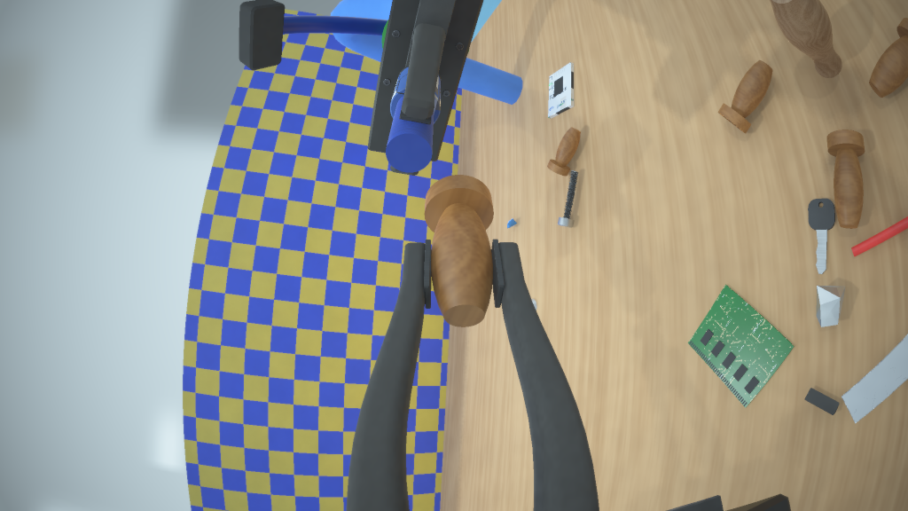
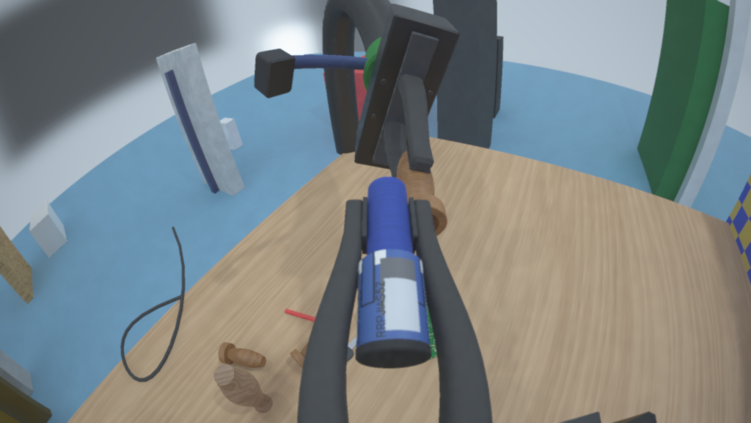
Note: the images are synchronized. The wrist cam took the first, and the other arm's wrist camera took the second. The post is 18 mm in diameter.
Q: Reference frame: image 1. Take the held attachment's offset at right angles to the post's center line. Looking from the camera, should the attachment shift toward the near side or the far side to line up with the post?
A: Near side
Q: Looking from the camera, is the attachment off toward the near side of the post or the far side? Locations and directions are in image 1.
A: Far side
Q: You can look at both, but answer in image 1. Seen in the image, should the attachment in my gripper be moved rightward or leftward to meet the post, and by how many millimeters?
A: Leftward, 20.6 mm
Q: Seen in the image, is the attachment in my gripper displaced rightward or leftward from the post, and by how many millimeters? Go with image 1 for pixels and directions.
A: Rightward, 20.6 mm
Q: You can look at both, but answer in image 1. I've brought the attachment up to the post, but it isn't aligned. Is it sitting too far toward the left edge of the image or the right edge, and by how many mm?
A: The right edge, 20.6 mm
